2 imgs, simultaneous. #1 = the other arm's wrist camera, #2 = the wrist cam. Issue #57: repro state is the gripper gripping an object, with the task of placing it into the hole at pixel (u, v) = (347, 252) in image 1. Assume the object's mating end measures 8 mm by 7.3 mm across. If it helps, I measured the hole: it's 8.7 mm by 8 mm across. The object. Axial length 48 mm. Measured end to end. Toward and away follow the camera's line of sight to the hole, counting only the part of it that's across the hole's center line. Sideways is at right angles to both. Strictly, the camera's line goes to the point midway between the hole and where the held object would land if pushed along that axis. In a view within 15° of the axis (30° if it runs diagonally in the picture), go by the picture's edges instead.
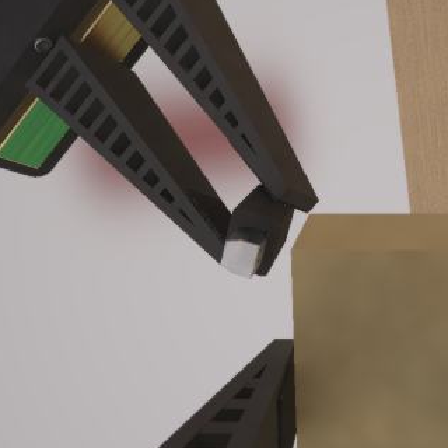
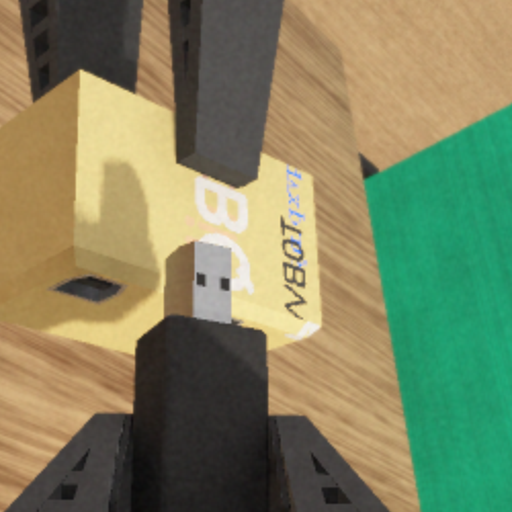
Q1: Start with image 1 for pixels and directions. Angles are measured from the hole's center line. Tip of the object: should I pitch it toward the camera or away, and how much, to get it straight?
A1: Toward, 2°
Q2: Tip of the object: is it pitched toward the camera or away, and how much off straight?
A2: Away, 2°
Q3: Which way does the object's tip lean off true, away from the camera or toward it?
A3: Away
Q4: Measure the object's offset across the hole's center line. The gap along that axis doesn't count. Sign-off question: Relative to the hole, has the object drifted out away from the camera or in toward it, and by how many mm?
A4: Out away from the camera, 12.1 mm
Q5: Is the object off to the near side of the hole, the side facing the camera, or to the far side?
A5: far
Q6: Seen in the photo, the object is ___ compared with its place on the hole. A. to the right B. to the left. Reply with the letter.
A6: B
